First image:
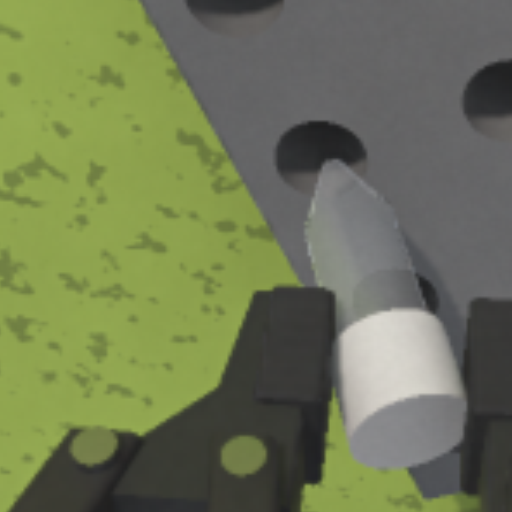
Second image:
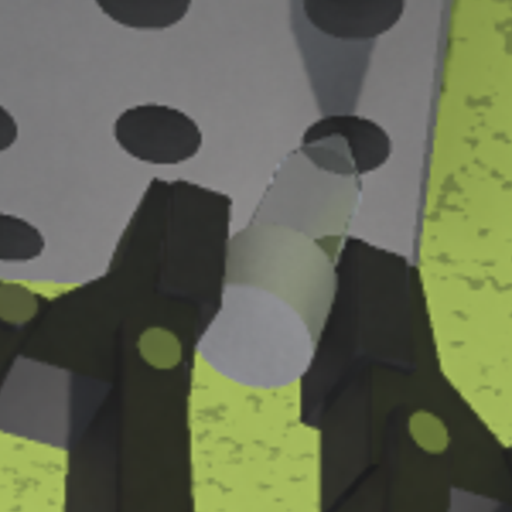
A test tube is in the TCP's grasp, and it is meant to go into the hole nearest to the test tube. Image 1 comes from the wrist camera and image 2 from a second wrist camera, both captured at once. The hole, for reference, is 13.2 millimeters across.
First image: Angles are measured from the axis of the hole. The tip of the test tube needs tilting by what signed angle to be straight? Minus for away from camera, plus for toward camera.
-8°

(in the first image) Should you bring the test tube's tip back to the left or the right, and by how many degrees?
The right, 19°

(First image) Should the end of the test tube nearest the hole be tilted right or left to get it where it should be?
right

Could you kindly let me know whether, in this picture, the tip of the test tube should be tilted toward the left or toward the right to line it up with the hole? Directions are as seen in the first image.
The tip should be tilted toward the right.

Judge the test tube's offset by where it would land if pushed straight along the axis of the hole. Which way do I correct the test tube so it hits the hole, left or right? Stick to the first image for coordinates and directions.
left

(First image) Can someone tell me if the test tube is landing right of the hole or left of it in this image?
It's landing right of it.

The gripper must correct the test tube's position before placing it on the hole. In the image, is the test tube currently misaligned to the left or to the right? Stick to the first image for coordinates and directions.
To the right
